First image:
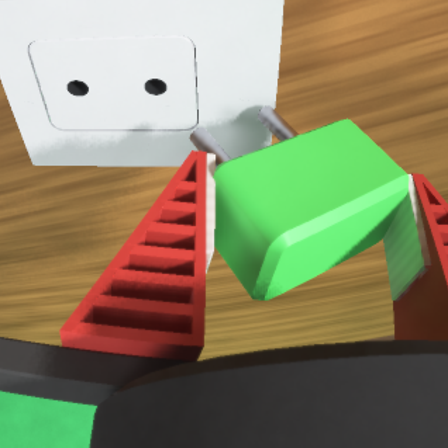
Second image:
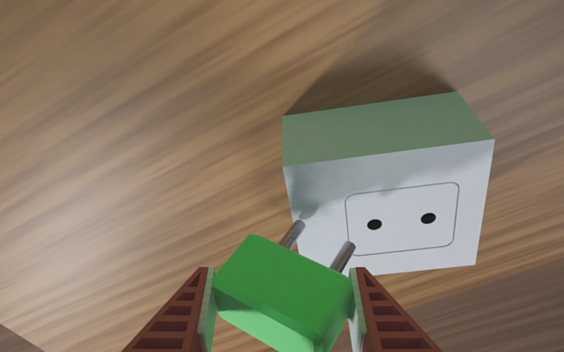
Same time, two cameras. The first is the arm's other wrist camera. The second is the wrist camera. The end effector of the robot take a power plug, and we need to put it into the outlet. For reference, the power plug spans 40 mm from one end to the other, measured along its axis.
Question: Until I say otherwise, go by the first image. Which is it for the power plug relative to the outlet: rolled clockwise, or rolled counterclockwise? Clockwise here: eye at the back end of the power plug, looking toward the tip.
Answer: Clockwise
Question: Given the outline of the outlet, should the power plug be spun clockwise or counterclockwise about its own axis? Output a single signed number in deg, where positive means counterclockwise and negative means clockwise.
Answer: 9
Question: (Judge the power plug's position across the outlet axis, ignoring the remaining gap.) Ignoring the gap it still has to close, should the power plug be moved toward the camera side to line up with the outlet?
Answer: Yes
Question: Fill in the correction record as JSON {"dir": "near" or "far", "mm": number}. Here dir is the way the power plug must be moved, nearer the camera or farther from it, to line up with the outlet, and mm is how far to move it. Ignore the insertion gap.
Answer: {"dir": "near", "mm": 2}
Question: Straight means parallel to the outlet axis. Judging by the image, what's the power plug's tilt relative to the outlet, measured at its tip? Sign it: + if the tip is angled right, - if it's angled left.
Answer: -32°
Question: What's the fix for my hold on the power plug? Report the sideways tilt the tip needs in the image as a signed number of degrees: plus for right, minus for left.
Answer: 32°
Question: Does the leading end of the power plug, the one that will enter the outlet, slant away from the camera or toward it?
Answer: away
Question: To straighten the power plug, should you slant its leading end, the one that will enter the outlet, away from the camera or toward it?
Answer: toward
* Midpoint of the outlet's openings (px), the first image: (116, 87)
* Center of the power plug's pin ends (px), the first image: (231, 122)
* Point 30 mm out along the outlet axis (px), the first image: (99, 188)
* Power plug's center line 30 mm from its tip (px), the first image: (310, 210)
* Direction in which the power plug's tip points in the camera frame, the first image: [-0.41, -0.61, 0.68]
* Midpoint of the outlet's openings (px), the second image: (401, 221)
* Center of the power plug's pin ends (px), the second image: (325, 233)
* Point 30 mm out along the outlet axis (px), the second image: (423, 288)
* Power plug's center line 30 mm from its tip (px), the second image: (279, 301)
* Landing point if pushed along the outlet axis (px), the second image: (323, 220)
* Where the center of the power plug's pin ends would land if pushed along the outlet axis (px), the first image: (230, 101)
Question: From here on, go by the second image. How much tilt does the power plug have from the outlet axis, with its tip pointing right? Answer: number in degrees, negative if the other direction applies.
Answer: 32
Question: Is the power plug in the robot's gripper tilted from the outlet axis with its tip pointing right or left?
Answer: Right
